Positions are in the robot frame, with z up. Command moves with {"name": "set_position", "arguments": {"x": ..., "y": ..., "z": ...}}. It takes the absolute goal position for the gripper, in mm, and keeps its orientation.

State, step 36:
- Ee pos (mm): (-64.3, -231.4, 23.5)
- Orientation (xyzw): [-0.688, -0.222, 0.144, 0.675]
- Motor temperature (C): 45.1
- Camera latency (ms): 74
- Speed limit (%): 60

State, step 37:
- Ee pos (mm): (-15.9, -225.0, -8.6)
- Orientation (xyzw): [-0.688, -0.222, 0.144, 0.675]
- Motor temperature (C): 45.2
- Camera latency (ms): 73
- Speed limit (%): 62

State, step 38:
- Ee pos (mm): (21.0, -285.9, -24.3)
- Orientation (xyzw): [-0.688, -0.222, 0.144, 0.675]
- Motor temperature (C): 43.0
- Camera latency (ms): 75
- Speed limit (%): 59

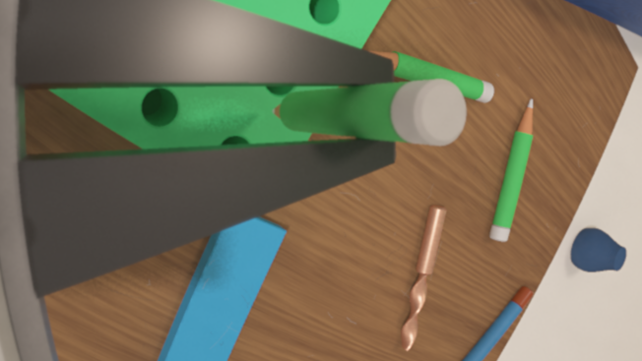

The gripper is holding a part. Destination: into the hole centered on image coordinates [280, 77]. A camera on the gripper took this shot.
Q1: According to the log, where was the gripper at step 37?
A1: (-15.9, -225.0, -8.6)
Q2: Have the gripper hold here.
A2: {"name": "set_position", "arguments": {"x": 21.0, "y": -285.9, "z": -24.3}}
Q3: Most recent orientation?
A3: [-0.688, -0.222, 0.144, 0.675]
